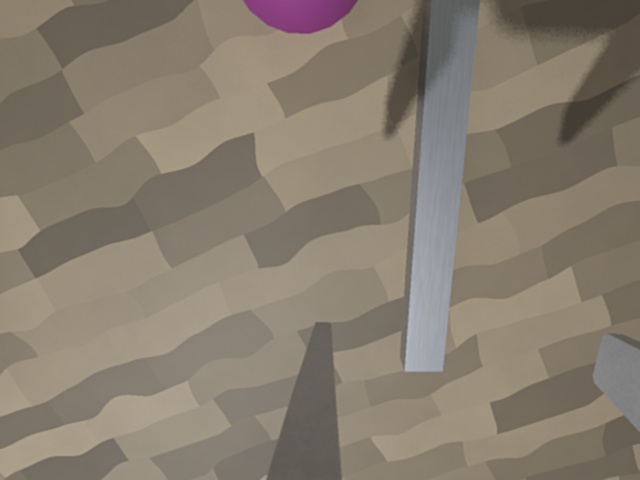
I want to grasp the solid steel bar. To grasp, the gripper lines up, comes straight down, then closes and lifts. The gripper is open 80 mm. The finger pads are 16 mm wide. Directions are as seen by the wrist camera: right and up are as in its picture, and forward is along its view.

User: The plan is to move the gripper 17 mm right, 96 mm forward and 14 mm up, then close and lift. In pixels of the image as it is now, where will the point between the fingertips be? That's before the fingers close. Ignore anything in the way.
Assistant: (427, 273)

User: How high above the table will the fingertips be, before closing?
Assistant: 4 mm

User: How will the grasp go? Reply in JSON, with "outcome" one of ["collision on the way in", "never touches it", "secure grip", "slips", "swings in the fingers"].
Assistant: {"outcome": "secure grip"}

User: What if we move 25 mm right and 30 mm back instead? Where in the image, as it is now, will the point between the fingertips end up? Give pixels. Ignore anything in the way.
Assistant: (631, 392)

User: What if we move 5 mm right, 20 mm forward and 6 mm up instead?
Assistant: (456, 318)

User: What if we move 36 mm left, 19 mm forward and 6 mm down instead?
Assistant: (339, 353)
